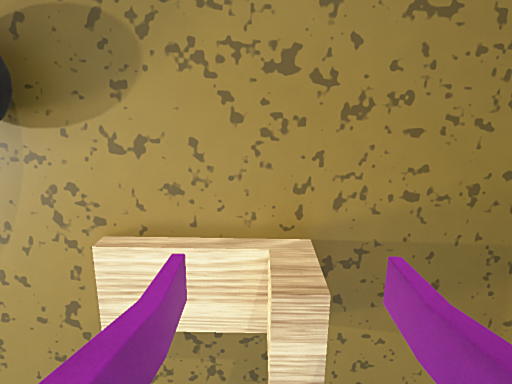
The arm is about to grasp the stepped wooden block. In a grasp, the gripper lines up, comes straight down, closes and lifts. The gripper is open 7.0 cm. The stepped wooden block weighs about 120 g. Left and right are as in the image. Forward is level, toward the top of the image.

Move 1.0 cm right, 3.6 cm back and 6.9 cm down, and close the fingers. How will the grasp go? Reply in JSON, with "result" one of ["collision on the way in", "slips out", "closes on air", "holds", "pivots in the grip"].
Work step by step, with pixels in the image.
Open fingertips: [230, 275] and [354, 277]
Their height above the table: 2.7 cm
Way in: clear.
The fingers overlap it by 3.8 cm from their tips.
Width at the pads: 2.6 cm
Once gripped, the pads press on it head-on.
Weight: about 120 g
Center of mass: [236, 296], 3.7 cm horizontally from the middle of where it's gripped
The pads can hold that.
Answer: {"result": "holds"}

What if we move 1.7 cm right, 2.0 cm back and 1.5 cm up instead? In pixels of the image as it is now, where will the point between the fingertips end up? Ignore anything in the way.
[339, 357]

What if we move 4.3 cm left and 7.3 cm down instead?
[199, 213]
